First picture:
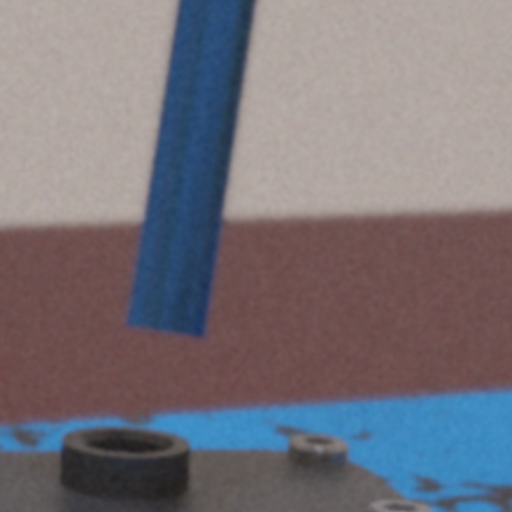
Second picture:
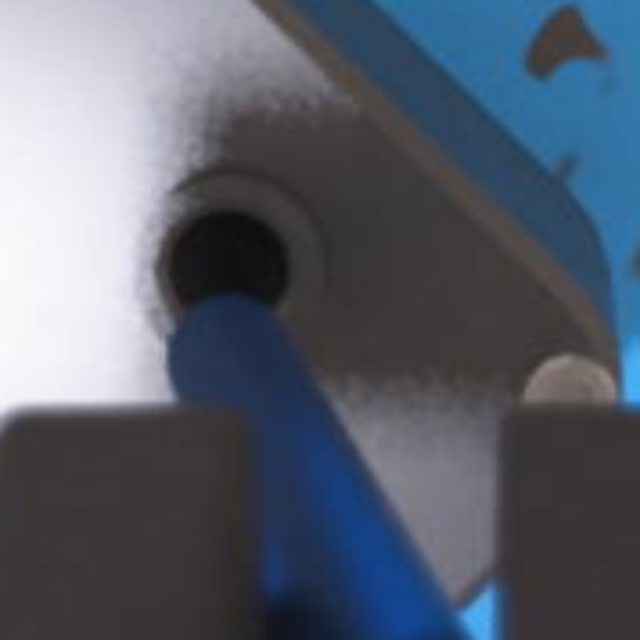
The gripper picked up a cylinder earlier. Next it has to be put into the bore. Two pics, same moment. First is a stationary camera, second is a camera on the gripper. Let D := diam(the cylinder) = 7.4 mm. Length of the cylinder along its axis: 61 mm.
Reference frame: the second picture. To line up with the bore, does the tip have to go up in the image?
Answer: yes

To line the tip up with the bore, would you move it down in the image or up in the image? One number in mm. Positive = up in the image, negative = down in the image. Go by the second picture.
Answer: 3

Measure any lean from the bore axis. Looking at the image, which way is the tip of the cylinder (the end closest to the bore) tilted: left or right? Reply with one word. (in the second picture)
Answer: left

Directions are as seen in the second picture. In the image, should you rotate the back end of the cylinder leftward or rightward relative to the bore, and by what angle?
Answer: Leftward, 13°
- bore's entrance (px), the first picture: (126, 441)
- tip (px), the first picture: (165, 331)
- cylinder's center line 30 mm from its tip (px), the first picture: (215, 14)
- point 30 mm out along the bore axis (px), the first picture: (139, 121)
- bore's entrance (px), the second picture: (227, 272)
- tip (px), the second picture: (228, 357)
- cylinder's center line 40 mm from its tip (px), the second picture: (327, 563)
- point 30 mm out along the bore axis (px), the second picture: (154, 389)
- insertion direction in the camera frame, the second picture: [0.02, -0.16, 0.99]
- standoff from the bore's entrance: 11 mm
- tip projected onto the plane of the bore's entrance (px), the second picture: (249, 318)
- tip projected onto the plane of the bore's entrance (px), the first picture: (160, 444)

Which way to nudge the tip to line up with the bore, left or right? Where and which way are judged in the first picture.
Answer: left
